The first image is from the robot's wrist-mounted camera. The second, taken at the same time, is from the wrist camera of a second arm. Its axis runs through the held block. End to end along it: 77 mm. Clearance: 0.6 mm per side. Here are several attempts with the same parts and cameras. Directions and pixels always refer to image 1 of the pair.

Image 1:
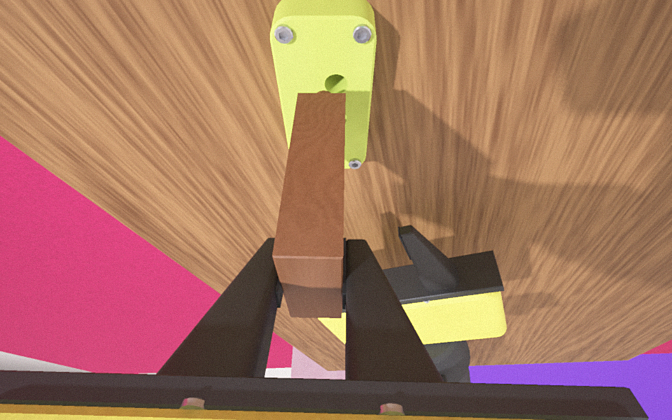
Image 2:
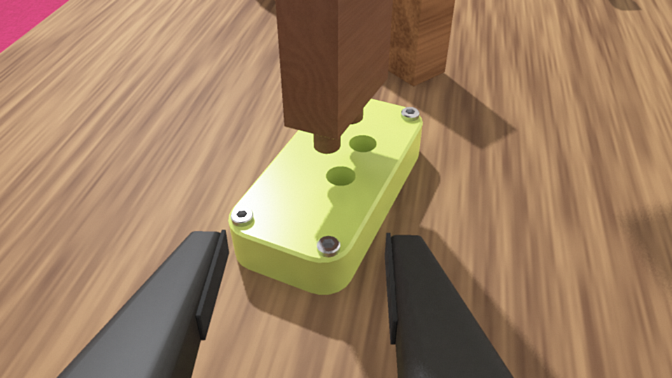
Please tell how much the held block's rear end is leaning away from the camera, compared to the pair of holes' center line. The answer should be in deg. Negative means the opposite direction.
-3
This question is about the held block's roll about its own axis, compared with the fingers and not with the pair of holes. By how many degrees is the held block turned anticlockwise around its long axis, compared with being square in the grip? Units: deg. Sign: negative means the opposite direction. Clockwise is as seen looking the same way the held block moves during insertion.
0

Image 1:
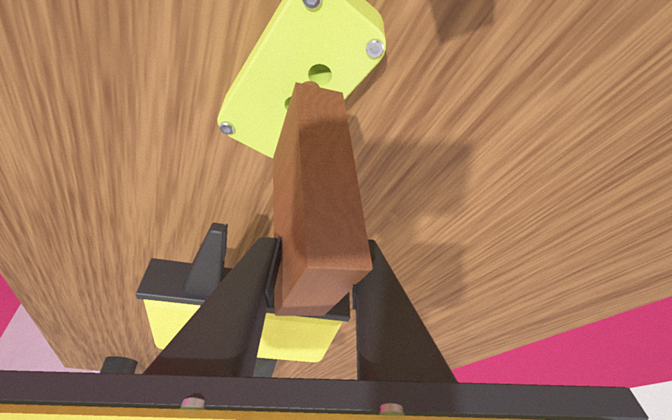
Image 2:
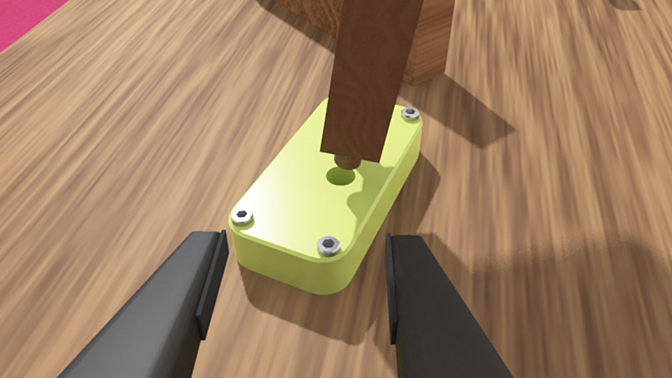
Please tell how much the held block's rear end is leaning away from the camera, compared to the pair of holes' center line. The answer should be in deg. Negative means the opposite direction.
4
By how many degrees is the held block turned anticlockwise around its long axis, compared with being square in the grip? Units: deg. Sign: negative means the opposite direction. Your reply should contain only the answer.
-20

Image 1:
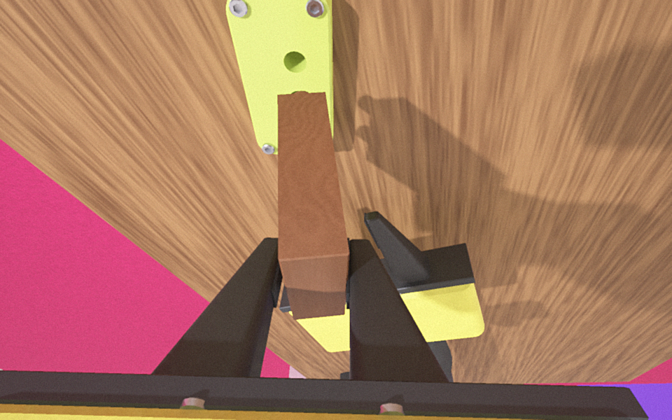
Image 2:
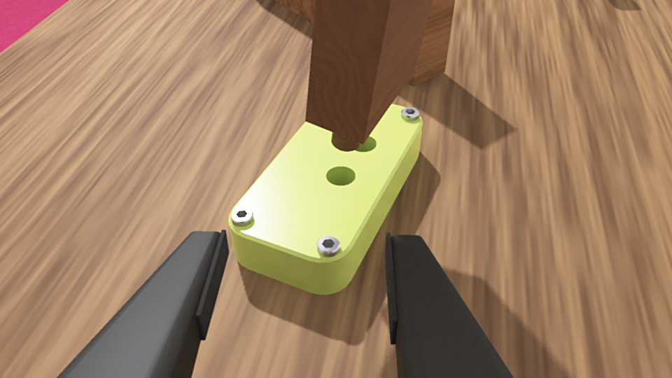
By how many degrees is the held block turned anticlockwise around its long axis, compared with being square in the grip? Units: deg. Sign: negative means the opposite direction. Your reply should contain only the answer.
-1

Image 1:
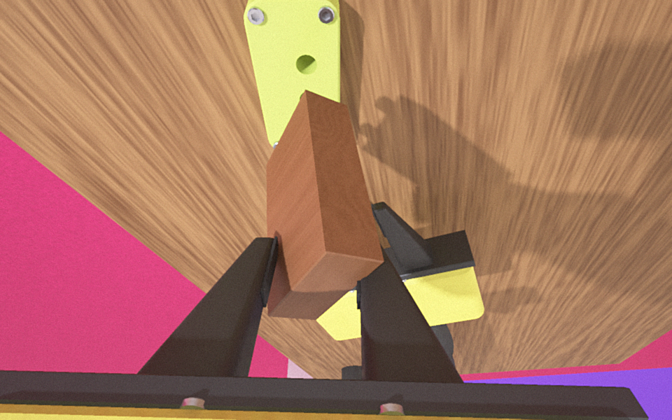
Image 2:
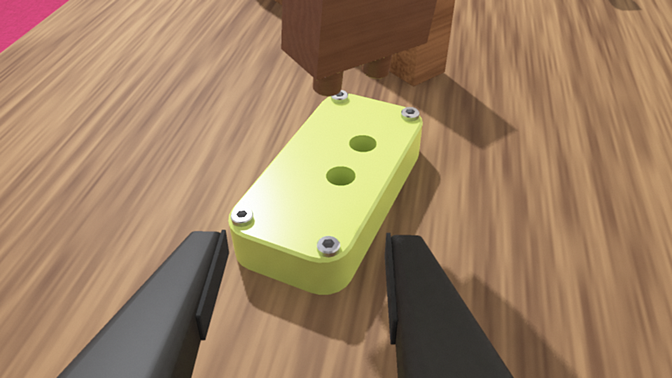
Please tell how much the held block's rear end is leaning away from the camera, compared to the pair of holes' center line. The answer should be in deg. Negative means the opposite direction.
-1
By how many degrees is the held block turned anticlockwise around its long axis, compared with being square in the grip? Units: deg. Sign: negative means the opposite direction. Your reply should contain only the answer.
-29
